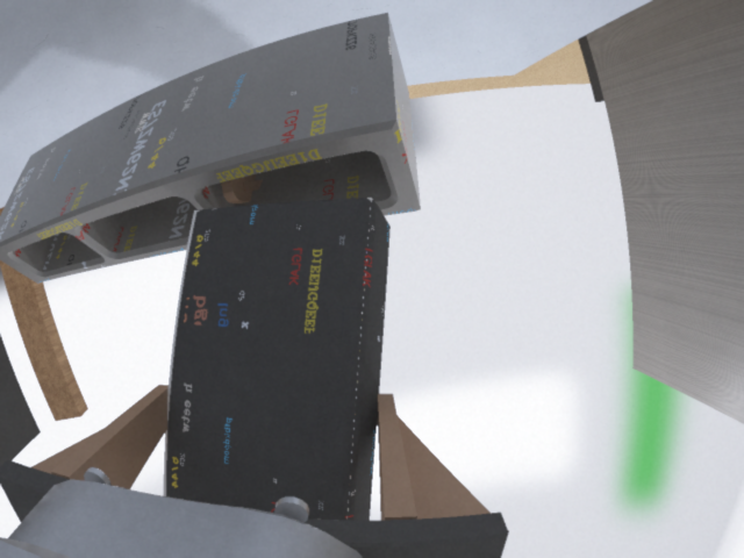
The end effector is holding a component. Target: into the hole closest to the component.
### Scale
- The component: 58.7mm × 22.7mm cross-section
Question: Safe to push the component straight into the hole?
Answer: Not yet. Tilt the component's tail end 15° closer to the camera, pivoting on its tip. Then push it straight in.

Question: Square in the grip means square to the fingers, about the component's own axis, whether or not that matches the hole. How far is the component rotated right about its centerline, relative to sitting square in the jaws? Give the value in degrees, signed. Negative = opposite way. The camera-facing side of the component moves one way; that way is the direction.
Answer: -15

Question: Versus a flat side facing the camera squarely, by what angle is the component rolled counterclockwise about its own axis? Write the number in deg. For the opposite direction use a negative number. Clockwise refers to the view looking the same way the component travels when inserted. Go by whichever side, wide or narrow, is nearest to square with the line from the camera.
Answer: 29

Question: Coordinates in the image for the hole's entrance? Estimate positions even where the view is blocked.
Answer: (292, 197)

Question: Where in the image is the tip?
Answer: (289, 217)

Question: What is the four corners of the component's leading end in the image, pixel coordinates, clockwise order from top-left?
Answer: (194, 210), (373, 197), (390, 226), (230, 232)

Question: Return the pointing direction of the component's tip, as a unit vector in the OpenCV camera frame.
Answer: [0.07, -0.97, 0.23]

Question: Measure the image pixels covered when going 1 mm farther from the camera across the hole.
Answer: 1.9

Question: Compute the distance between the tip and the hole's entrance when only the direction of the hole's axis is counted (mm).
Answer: 7.7

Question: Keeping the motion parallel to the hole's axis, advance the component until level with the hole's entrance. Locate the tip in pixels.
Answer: (292, 197)

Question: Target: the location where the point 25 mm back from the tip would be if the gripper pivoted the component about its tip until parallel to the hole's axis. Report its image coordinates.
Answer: (281, 291)
